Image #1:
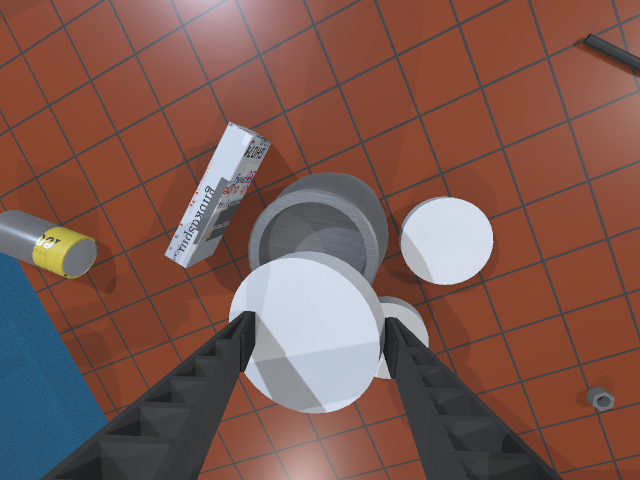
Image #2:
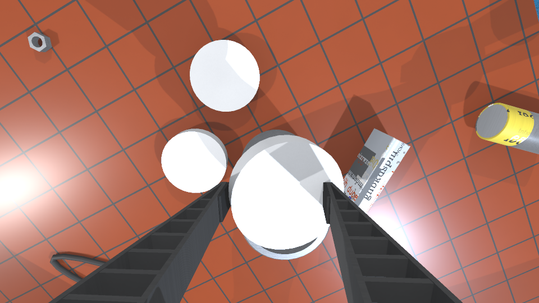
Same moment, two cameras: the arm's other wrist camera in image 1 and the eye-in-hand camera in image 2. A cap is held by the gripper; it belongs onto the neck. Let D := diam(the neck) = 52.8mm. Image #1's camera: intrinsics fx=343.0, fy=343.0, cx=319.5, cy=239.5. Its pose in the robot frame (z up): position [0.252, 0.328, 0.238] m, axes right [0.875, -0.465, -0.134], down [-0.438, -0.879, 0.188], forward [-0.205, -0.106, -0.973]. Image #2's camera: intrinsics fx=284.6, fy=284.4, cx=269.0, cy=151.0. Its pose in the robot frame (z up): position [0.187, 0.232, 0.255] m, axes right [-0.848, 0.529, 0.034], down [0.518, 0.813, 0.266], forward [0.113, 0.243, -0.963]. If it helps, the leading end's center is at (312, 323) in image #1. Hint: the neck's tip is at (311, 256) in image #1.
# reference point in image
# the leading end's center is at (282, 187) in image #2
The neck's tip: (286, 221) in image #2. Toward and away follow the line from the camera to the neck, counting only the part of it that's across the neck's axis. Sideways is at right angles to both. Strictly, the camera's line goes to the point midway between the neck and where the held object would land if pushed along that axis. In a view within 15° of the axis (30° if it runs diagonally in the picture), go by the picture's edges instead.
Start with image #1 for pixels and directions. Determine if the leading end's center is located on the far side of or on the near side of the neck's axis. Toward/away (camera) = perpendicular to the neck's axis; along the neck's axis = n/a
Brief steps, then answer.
Image #1: leading end at (312, 323), neck at (311, 256)
Image #2: leading end at (282, 187), neck at (286, 221)
Let g be the gap along the axis, d the offset away from image #1's camera, and s the offset to the right in image #1
s ≈ 11.4 mm
In image #1 it looks 21.3 mm out along the axis: 0.28 g + 0.95 d - 0.14 s = 21.3
In image #2 it looks -17.7 mm out along the axis: 0.5 g - 0.75 d - 0.44 s = -17.7
Solving: g = 7.5 mm, d = 21.9 mm
Answer: far side

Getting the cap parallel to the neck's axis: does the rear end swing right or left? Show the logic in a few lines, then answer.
Leading end at (312, 323)
10 mm back along its center line: (302, 333)
If it were straight, that would be at (307, 335)
The difference has a component of 5.3 px left
At about 2.79 px/mm, that's 5.3 / 2.79 = 1.9 mm
Its rear end leans asin(1.9 / 10) = 11° that way, so its leading end points right
Answer: right

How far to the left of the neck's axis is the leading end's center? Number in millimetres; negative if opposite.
-11.4
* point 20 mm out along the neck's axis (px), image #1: (302, 270)
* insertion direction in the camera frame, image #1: [0.13, -0.19, 0.97]
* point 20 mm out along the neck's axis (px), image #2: (289, 241)
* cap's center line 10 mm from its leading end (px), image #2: (287, 195)
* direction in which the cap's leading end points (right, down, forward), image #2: [-0.23, -0.28, 0.93]
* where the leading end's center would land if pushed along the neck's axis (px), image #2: (281, 182)
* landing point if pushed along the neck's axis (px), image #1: (314, 315)
